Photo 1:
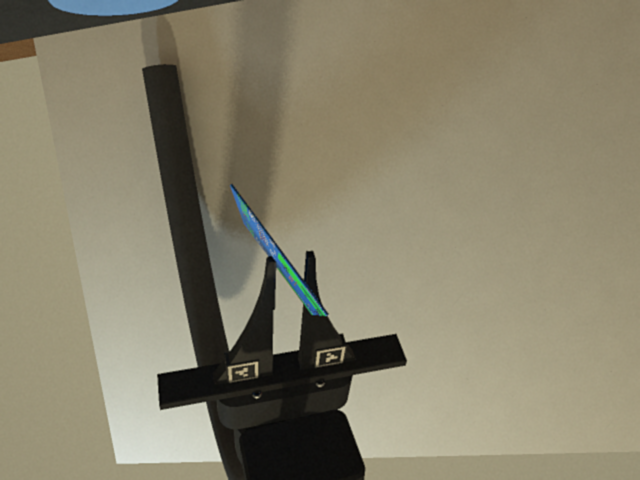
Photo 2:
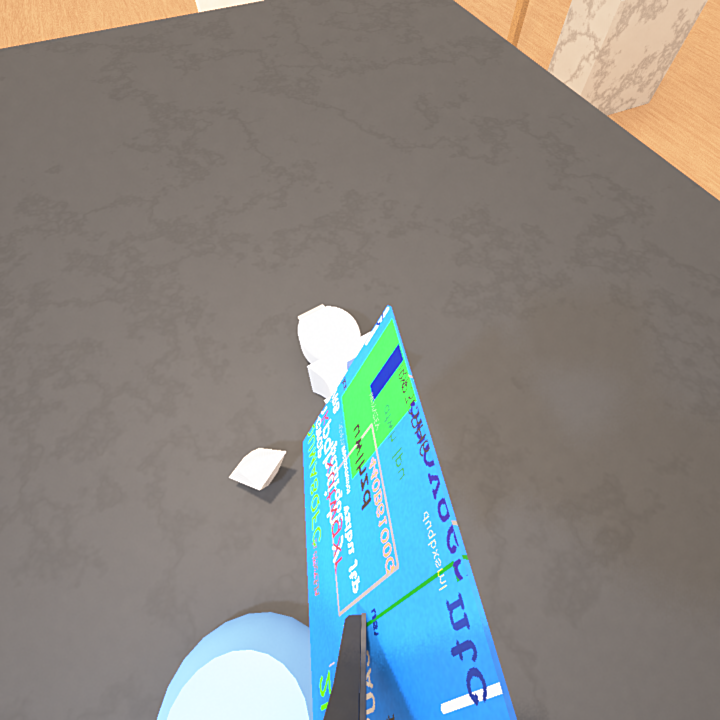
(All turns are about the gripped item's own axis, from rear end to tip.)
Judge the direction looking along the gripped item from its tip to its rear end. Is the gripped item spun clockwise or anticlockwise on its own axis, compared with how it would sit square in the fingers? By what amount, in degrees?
anticlockwise, 28°
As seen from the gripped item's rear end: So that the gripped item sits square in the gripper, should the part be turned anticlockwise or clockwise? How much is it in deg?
anticlockwise, 28°
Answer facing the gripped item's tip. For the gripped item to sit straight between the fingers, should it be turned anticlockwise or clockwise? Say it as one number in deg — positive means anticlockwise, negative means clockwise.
-28
